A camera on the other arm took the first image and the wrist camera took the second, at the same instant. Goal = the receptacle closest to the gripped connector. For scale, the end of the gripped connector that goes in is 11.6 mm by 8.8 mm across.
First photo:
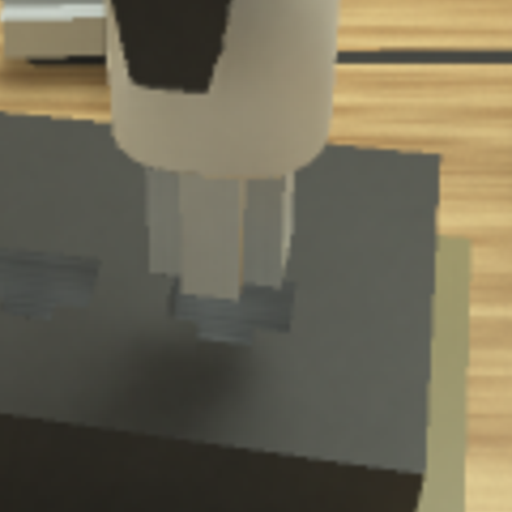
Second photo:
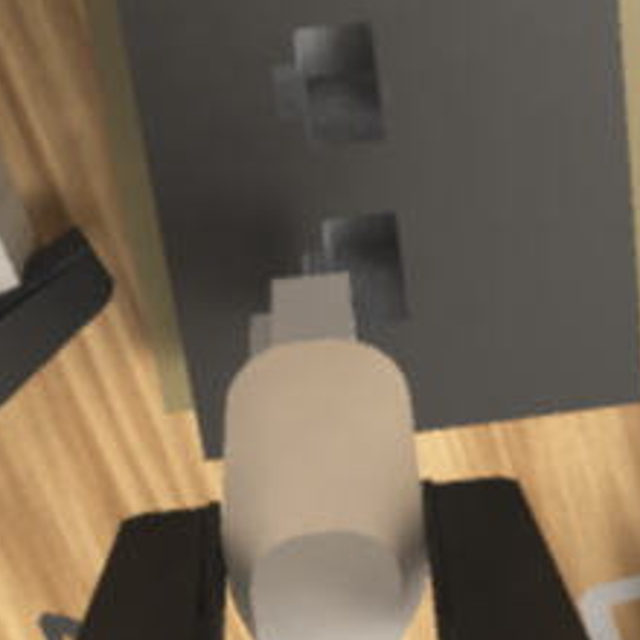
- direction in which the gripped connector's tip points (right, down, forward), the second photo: [-0.08, -0.36, 0.93]
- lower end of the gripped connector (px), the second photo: [316, 332]
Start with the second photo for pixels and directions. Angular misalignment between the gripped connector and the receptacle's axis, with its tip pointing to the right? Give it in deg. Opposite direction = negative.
0
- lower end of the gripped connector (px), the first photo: [220, 257]
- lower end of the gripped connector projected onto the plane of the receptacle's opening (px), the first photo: [216, 333]
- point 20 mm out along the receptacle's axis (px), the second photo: [376, 400]
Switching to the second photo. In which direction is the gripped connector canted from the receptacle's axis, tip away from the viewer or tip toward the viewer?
away
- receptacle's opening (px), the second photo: [365, 271]
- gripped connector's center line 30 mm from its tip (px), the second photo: [326, 551]
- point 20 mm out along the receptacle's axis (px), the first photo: [241, 139]
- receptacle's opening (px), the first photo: [231, 299]
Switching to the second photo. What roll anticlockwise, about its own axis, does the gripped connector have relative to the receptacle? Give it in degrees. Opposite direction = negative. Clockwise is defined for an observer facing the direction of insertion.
-2
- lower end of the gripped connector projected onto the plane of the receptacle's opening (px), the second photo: [314, 271]
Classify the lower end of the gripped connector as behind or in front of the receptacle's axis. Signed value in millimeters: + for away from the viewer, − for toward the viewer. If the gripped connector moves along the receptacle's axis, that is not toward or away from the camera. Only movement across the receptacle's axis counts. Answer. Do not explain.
-0.4
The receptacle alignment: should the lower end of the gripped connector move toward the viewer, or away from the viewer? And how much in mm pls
away, 0.4 mm
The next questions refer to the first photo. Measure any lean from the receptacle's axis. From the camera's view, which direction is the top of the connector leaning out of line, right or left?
Left
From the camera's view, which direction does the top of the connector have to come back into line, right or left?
Right
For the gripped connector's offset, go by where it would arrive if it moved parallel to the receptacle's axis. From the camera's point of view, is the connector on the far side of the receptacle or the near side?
The near side
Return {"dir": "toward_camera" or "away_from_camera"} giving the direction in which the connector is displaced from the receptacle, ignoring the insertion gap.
{"dir": "toward_camera"}
